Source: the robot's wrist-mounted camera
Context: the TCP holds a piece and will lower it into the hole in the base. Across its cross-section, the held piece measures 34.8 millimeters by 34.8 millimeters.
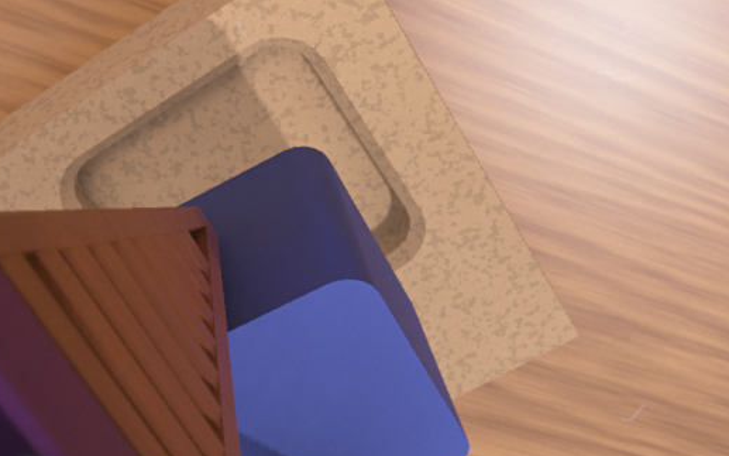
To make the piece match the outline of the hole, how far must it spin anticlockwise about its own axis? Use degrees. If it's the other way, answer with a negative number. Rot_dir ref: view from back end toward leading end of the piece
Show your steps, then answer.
Across its leading end, its midline runs from (130, 356) to (374, 237)
Matched to the hole, that would run from (136, 362) to (369, 229)
So it's rolled about 5° clockwise
=> 5
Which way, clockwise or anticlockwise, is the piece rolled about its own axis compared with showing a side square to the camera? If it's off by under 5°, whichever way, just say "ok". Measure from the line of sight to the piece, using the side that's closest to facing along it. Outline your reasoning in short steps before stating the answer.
Across its leading end, its midline runs from (130, 356) to (374, 237)
Square to the camera, that would run from (113, 328) to (384, 268)
So it's rolled about 18° anticlockwise
=> anticlockwise
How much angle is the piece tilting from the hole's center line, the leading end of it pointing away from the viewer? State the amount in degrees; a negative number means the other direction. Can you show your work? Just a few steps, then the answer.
Leading end at (248, 298)
20 mm back along its center line: (275, 418)
If it were straight, that would be at (261, 405)
The difference has a component of 16.3 px away from the viewer
At about 6.84 px/mm, that's 16.3 / 6.84 = 2.4 mm
Its back end leans asin(2.4 / 20) = 7° that way, so its leading end points toward the viewer
=> -7
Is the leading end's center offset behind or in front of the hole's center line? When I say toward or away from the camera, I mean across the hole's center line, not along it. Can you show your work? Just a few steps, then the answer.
Leading end at (248, 298), hole at (247, 214)
Gap along the axis ≈ 19.2 mm
Pushed straight in, it lands at (239, 219)
Its miss has a component of 3.9 px away from the viewer
Scale that way ≈ 6.1 px/mm
Offset = 3.9 / 6.1 = 0.6 mm
=> behind
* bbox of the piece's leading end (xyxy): [52, 134, 423, 428]
